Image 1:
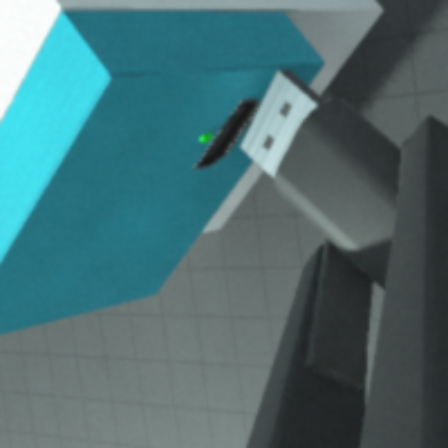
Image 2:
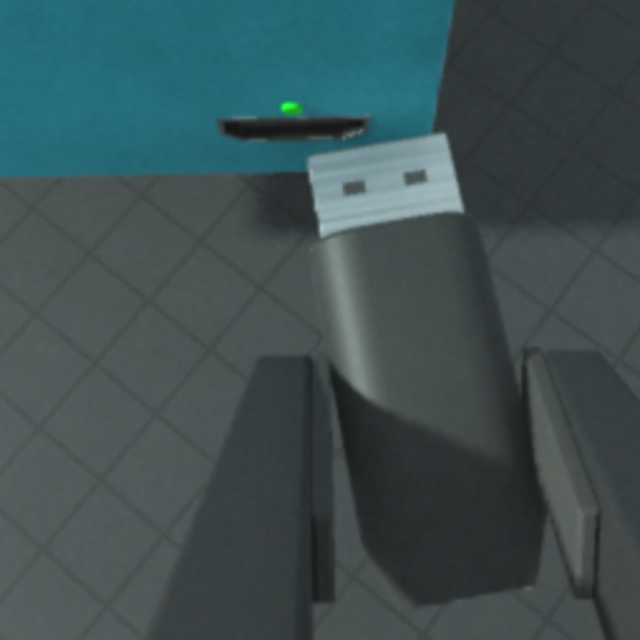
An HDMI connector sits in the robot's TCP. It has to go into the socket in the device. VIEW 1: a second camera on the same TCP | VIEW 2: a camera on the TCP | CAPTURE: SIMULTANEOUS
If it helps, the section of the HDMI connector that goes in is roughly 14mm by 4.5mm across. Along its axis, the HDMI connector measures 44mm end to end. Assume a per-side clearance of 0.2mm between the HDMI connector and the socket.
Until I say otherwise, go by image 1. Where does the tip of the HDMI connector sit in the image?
(267, 107)

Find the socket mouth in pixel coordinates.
(229, 134)

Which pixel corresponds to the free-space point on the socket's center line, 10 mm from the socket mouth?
(266, 181)

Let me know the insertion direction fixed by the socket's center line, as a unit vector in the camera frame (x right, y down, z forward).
[-0.59, -0.76, 0.27]

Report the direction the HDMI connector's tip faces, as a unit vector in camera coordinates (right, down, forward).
[-0.69, -0.64, 0.33]

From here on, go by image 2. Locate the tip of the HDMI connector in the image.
(375, 151)

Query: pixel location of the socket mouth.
(293, 129)

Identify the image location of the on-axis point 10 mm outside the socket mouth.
(294, 221)

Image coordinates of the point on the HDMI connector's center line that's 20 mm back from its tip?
(415, 342)

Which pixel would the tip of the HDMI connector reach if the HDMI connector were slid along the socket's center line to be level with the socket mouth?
(374, 129)

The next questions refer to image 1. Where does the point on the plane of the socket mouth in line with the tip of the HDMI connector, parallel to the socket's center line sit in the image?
(258, 95)

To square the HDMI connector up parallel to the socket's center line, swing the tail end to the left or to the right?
Left

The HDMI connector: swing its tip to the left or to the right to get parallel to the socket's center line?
Right

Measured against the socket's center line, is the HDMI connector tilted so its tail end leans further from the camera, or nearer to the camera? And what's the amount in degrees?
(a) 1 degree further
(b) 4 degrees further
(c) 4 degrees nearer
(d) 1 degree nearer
c

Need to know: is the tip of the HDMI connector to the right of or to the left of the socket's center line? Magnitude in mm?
7.0 mm right

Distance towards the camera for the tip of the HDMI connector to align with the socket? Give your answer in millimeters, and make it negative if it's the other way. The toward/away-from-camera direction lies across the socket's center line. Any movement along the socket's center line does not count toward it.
-4.4

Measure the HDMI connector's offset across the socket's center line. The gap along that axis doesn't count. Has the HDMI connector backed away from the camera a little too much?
No

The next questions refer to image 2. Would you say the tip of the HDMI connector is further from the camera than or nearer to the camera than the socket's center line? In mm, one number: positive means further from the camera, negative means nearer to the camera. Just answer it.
+0.5

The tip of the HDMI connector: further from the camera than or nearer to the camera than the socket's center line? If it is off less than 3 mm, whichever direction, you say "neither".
neither

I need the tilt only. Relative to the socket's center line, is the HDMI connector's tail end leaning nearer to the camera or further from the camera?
Further

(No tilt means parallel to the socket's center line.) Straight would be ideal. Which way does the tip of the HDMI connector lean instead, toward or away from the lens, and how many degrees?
Toward the lens, 2°
